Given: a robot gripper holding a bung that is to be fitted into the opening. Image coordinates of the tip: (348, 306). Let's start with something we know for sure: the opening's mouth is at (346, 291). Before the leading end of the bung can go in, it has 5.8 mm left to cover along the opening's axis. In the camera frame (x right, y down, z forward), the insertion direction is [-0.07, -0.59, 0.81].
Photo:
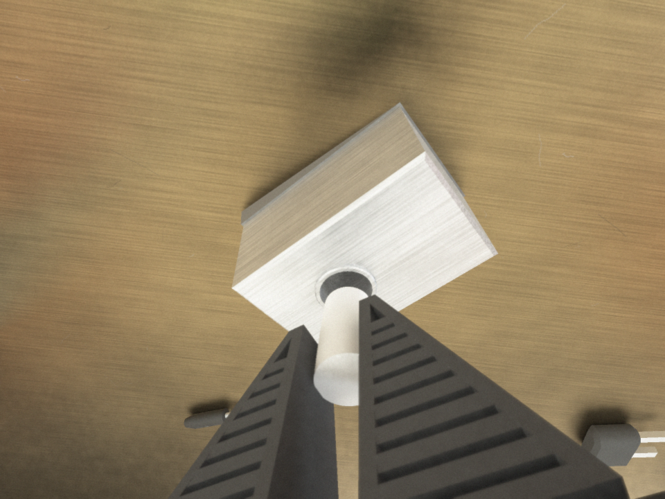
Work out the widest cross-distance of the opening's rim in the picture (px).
53 px
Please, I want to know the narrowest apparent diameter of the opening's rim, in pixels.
39 px
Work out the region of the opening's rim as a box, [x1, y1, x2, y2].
[319, 271, 372, 310]
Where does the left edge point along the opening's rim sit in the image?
(319, 295)
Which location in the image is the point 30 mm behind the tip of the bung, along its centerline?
(348, 375)
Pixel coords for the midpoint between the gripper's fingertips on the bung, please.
(344, 333)
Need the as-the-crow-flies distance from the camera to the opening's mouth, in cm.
14.0 cm
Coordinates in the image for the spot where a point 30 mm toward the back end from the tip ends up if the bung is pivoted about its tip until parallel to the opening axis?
(358, 388)
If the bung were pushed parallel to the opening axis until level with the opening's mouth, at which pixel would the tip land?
(346, 294)
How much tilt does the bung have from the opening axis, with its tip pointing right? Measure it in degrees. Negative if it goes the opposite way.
3.8
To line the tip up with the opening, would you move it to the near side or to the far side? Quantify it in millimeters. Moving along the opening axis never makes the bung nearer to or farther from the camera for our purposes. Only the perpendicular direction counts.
Near side, 1 mm
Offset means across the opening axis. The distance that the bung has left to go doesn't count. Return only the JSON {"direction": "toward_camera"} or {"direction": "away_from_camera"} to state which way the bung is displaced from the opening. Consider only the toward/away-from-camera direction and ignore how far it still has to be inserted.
{"direction": "away_from_camera"}
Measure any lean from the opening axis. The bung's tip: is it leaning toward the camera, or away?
away
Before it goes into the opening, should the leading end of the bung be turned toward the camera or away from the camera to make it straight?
toward
